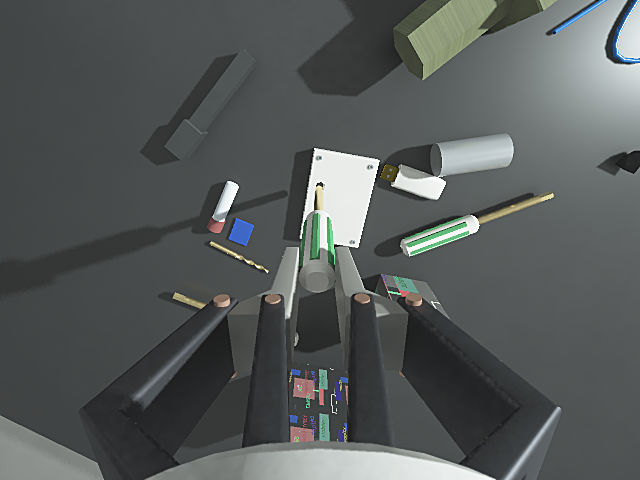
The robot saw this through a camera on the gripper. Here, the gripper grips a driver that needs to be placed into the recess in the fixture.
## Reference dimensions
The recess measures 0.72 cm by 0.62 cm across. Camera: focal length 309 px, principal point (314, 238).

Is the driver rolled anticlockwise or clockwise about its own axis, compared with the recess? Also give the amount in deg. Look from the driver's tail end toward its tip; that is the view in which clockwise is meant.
Hard to tell from this view: probably between 3 degrees clockwise and 26 degrees anticlockwise. A closer look or another angle would help.
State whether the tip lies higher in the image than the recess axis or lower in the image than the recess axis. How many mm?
1 mm lower
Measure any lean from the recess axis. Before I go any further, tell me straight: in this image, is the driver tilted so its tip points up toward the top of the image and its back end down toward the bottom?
Yes
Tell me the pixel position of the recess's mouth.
(319, 186)
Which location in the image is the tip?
(319, 189)
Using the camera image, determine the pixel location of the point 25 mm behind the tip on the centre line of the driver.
(318, 200)
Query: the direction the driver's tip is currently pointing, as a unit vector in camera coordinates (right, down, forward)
[0.02, -0.45, 0.89]
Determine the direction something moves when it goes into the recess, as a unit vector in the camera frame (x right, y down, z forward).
[0.01, -0.37, 0.93]
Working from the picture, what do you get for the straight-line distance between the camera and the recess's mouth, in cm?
25.1 cm
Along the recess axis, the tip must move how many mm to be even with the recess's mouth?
Can't tell exactly from nearly end-on: probably 0 to 24 mm. A side view would help.
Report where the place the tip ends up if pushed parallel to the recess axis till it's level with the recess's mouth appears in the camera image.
(318, 187)
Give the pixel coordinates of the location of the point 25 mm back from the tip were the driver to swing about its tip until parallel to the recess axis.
(319, 197)
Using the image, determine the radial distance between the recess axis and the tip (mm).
1
